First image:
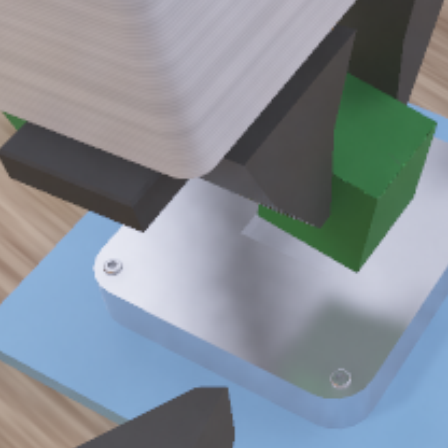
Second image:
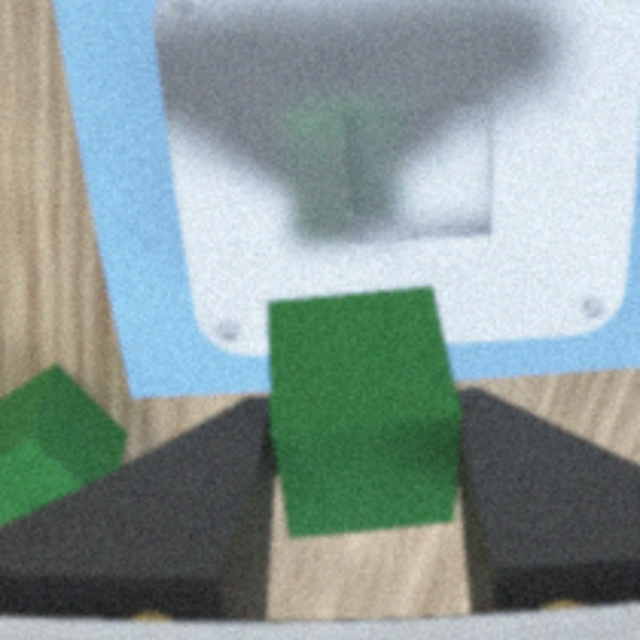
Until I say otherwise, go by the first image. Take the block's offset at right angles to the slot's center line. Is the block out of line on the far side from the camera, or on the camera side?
On the camera side, 18.3 mm.
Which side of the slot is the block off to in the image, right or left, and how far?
Right, 5.3 mm
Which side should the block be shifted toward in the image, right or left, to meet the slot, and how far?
Left, 5.3 mm
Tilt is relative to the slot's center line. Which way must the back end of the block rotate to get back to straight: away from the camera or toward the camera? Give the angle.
Away from the camera, 3.0°
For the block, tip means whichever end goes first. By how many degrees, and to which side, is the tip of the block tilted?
9.8° to the left
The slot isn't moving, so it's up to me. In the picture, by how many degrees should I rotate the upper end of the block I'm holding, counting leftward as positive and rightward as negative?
9.8°
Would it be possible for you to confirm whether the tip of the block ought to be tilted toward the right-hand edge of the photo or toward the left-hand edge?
It ought to be tilted toward the right-hand edge.
